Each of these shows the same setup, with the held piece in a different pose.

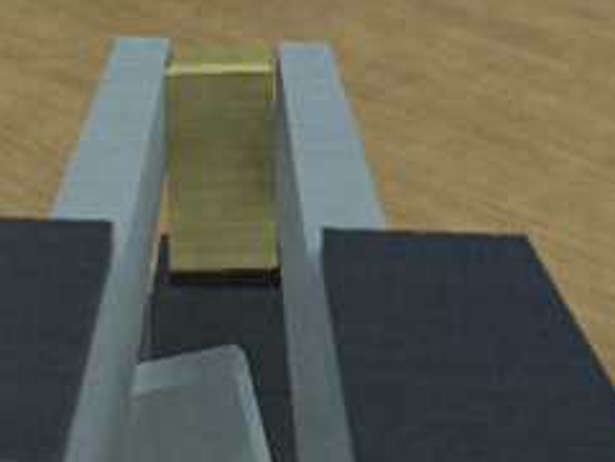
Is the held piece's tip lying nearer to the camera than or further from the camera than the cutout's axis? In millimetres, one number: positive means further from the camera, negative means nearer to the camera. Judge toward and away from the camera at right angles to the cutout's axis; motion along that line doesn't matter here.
-2.9
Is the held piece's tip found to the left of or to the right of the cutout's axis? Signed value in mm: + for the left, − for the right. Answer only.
0.7
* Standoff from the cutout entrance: 2.4 mm

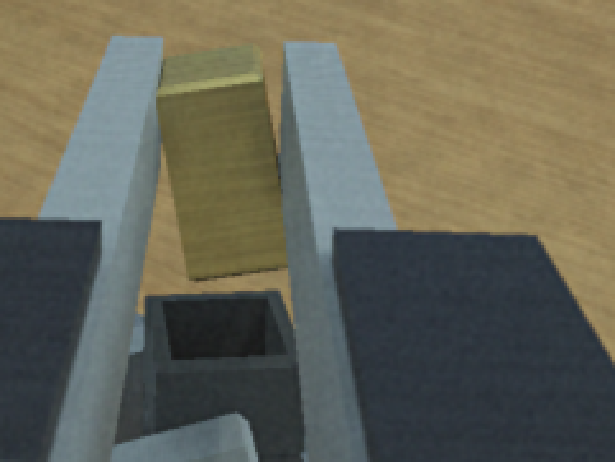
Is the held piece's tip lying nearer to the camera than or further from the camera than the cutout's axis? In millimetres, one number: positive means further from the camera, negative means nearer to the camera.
-0.4
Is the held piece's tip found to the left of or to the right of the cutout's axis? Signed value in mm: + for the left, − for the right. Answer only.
-2.5
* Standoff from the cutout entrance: 12.5 mm

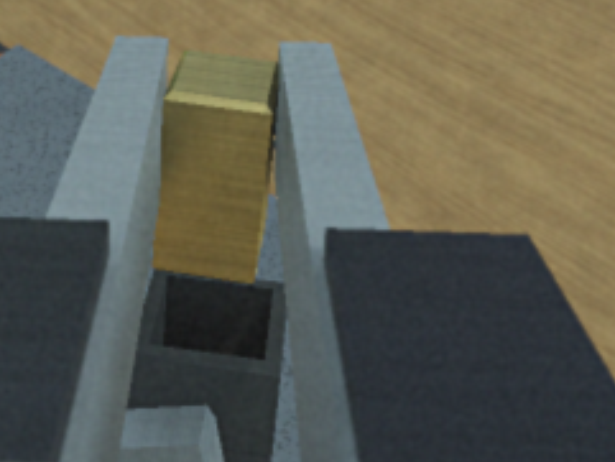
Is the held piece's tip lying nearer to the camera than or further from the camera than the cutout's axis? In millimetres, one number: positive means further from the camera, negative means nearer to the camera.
3.4
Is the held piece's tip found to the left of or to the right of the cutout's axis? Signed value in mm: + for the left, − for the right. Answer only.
1.3
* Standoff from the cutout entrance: 9.2 mm

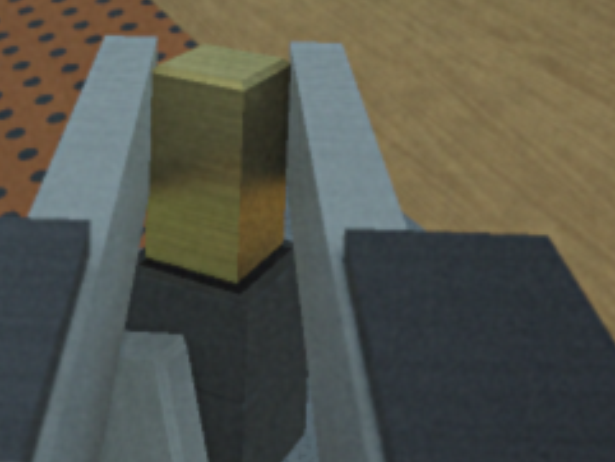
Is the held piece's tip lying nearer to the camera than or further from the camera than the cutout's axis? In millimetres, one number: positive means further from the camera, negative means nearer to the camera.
-0.3
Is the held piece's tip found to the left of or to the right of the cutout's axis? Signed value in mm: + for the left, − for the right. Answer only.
0.2
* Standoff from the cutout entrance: 0.4 mm

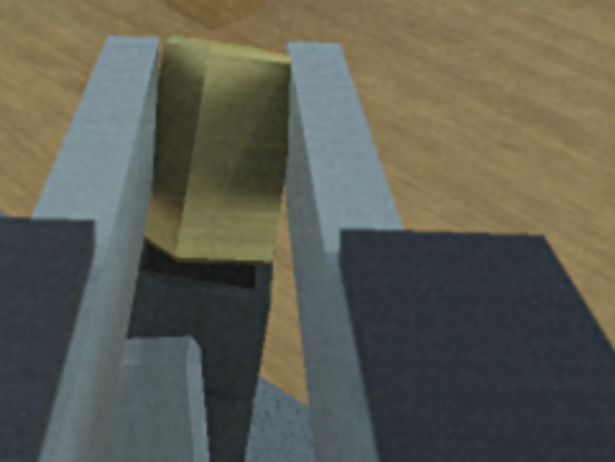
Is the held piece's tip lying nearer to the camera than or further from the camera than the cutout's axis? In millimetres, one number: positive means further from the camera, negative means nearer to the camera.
-4.5
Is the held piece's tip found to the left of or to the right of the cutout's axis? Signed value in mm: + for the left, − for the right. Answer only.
0.0
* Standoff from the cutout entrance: 2.6 mm

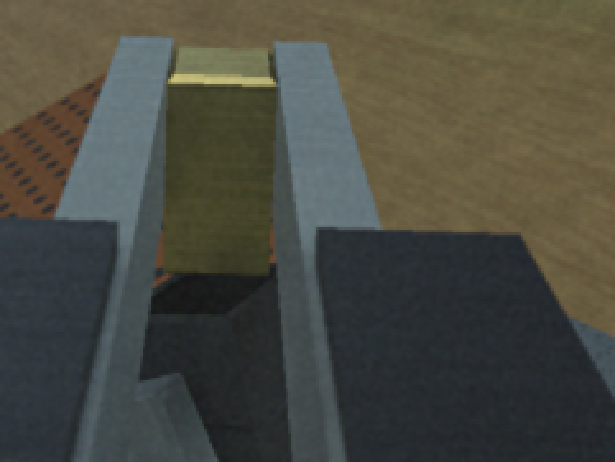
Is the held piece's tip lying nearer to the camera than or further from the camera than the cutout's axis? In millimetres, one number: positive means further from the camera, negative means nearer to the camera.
2.9
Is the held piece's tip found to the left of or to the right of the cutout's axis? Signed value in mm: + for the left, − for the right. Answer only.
-2.4
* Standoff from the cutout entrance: 3.9 mm

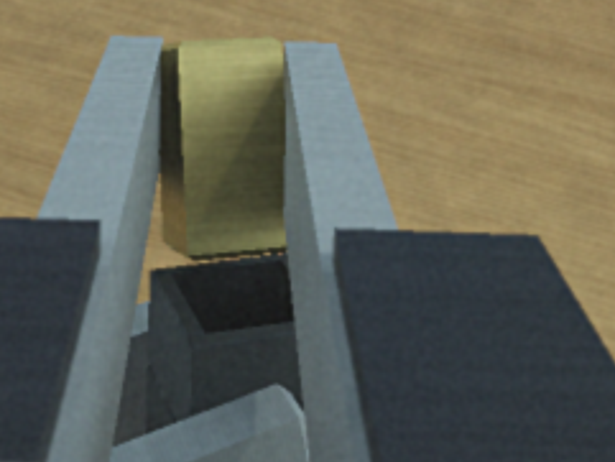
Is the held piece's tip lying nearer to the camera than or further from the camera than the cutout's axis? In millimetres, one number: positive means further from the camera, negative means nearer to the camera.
4.6
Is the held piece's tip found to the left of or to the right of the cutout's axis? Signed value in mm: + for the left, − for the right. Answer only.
3.0
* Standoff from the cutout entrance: 4.3 mm
